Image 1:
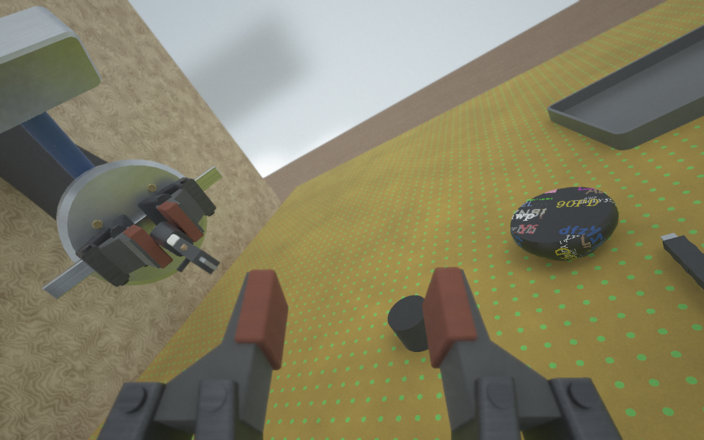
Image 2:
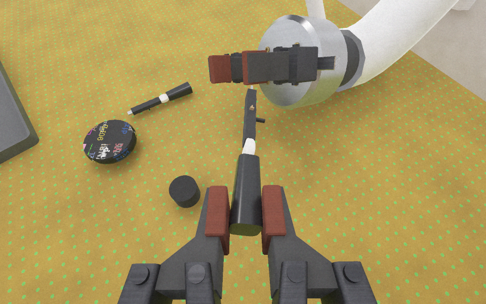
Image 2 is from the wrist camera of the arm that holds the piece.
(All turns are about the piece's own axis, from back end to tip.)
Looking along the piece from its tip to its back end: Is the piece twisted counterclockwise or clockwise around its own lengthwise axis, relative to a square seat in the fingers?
Counterclockwise

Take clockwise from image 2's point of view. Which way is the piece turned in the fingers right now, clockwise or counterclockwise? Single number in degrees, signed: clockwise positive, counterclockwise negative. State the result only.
+12
